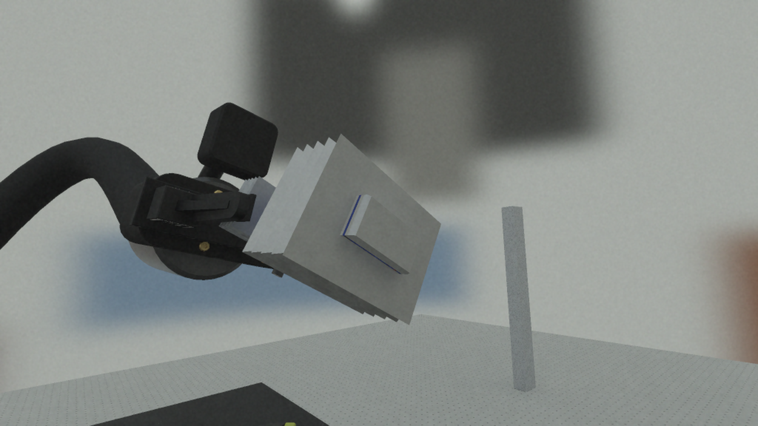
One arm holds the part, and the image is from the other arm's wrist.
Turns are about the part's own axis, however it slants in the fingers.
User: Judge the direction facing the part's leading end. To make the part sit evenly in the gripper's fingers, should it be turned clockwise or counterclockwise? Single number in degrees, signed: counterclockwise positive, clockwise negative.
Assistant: 15
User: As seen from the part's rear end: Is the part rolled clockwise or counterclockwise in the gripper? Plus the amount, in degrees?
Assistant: counterclockwise, 15 degrees
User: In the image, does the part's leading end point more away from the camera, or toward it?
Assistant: toward
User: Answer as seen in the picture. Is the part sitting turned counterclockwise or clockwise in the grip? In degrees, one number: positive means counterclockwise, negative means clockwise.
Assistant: -15
